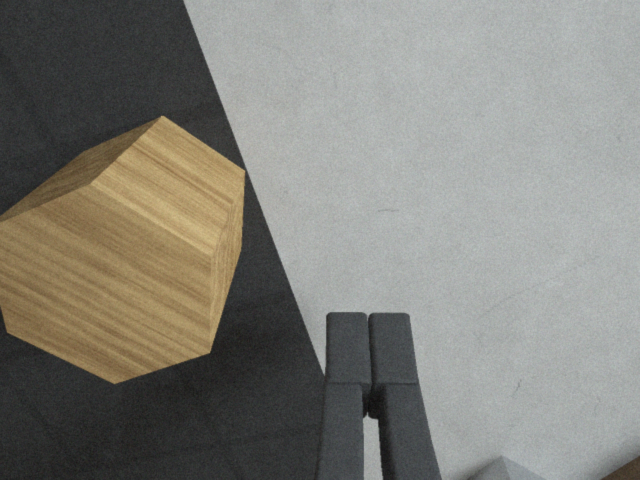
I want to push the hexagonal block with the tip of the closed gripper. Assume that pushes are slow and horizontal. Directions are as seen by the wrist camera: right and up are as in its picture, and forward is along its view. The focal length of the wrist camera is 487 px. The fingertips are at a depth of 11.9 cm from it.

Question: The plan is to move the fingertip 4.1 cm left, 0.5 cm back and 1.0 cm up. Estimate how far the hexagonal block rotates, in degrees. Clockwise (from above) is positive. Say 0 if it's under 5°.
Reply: 10
